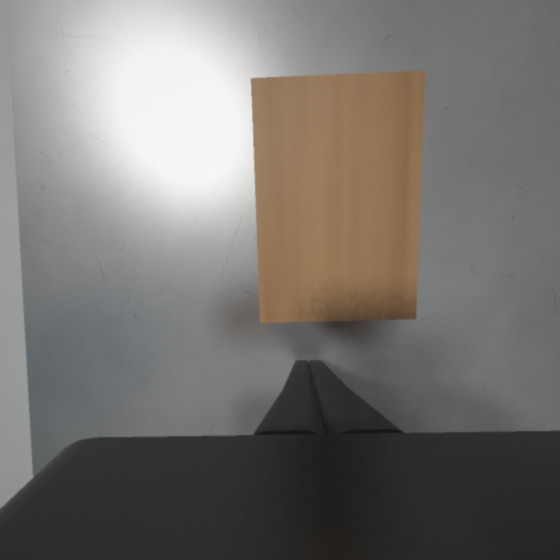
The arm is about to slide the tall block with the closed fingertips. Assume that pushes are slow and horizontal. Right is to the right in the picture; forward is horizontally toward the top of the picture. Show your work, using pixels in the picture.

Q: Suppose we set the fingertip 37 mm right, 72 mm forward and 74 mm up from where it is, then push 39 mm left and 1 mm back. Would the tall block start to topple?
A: Center of mass: (314, 219)
Path: (498, 204) to (328, 209)
The push is 80 mm up, and the edge of the base is 16 mm past the center of mass.
Tipping takes table friction over about 0.2, and most tables have more.
Answer: Yes
